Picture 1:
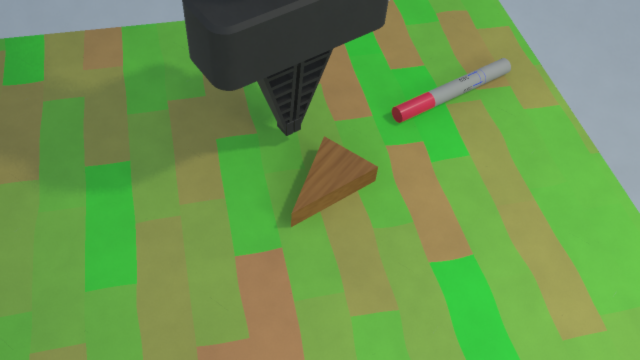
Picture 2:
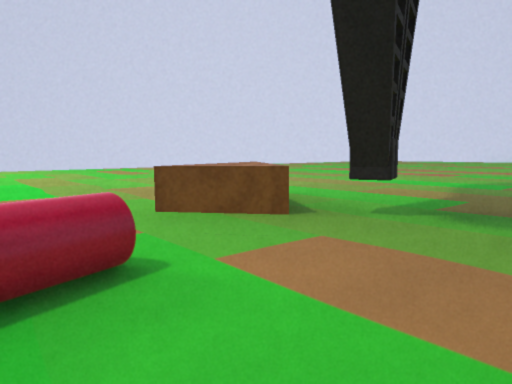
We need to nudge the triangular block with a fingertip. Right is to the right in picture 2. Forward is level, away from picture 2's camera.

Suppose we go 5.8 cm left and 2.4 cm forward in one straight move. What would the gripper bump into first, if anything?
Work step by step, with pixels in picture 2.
Path of the gripper's tip: (373, 178) to (232, 176)
Height above the table: 1.4 cm to 1.4 cm
After 2.7 cm, a finger hits the triangular block at (283, 165).
Answer: The triangular block
